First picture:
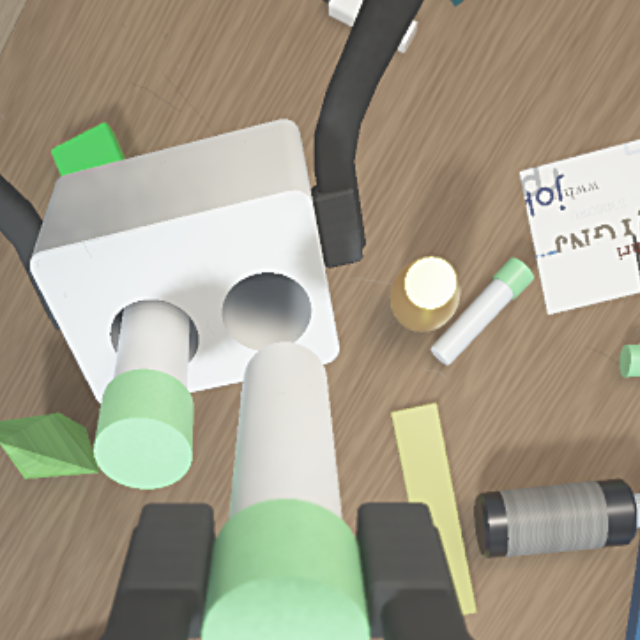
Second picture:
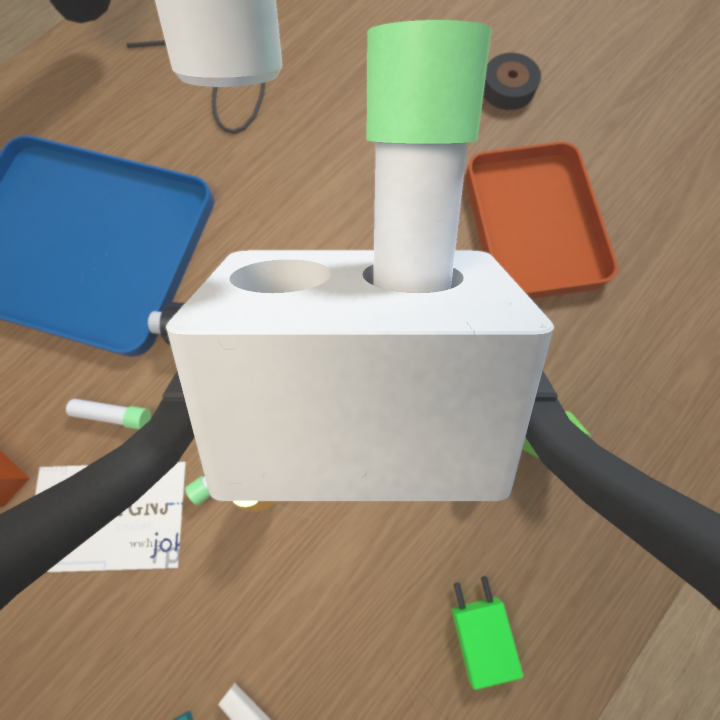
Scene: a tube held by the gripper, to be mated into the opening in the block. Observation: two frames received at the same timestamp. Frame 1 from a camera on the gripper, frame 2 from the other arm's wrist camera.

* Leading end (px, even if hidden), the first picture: (285, 379)
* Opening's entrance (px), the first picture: (266, 313)
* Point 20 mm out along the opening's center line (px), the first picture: (271, 379)
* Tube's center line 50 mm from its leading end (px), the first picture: (285, 584)
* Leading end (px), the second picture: (230, 76)
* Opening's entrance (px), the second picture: (281, 274)
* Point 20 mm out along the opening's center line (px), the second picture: (268, 140)
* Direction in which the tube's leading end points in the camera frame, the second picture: [-0.01, 0.72, 0.69]
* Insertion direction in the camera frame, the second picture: [0.00, 0.86, 0.51]
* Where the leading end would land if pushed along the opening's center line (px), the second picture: (257, 285)
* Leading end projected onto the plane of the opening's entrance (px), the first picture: (276, 286)
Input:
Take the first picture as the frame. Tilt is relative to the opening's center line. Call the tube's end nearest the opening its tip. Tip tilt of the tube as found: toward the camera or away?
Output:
As found, the tip is tilted 13.1° away from the camera.
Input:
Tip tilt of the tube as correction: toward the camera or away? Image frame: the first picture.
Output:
As correction, the tip should be tilted 13.1° toward the camera.
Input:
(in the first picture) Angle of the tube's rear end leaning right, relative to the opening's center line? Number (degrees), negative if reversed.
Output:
-2.4
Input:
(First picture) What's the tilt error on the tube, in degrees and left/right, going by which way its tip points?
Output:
2.4° right
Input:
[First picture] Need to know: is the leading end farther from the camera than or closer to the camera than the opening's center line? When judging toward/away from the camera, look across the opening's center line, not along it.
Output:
Closer
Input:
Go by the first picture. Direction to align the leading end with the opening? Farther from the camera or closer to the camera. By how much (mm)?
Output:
Farther, 6 mm
